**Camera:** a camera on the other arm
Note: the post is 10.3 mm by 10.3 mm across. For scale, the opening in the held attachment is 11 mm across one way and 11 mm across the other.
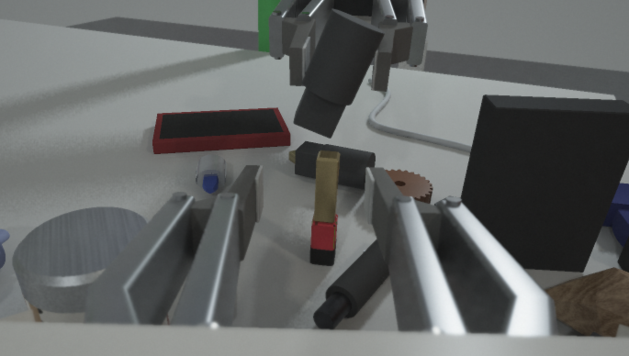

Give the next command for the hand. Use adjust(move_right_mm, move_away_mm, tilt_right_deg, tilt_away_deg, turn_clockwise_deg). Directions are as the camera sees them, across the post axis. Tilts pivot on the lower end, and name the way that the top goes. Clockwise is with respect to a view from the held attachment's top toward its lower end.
adjust(8.1, -8.5, -21, -3, 5)
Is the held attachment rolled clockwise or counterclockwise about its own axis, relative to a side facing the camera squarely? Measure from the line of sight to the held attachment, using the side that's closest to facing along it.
Counterclockwise
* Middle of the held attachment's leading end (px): (312, 125)
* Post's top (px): (328, 154)
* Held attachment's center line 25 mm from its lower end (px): (334, 76)
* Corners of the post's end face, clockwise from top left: (320, 150), (338, 151), (336, 159), (318, 157)
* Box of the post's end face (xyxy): [318, 150, 338, 159]
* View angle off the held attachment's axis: 73°
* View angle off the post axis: 65°
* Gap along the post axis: 11.0 mm
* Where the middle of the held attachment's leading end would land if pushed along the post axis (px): (311, 146)
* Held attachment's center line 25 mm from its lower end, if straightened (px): (314, 72)
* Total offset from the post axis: 11.8 mm
